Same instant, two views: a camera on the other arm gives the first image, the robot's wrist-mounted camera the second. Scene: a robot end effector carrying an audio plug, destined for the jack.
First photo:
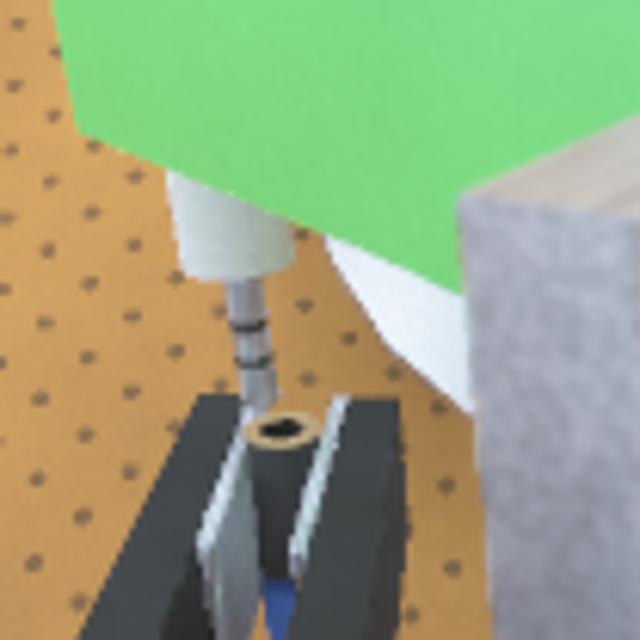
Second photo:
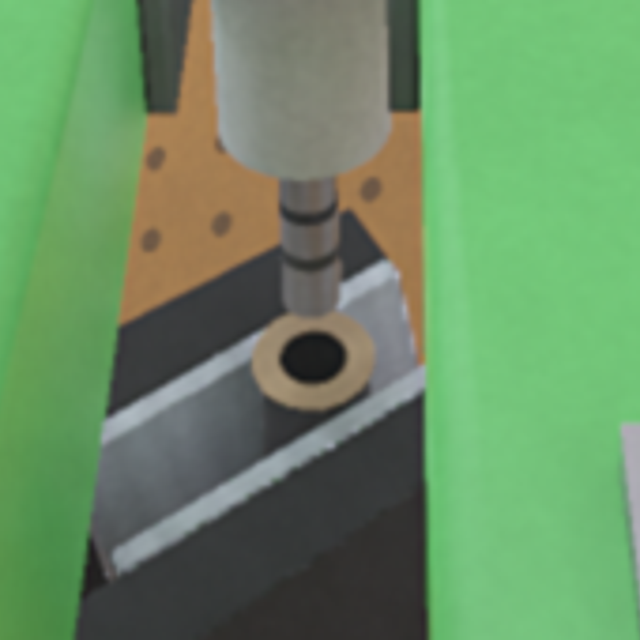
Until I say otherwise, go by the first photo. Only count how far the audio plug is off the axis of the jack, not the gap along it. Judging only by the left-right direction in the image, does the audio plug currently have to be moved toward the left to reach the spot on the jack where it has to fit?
No
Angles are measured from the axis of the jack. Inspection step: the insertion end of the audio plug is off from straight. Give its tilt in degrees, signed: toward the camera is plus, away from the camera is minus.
3°
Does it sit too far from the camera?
Yes.
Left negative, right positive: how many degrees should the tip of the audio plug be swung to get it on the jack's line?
-3°
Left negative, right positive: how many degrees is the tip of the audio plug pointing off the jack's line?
3°
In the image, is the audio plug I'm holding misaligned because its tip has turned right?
Yes
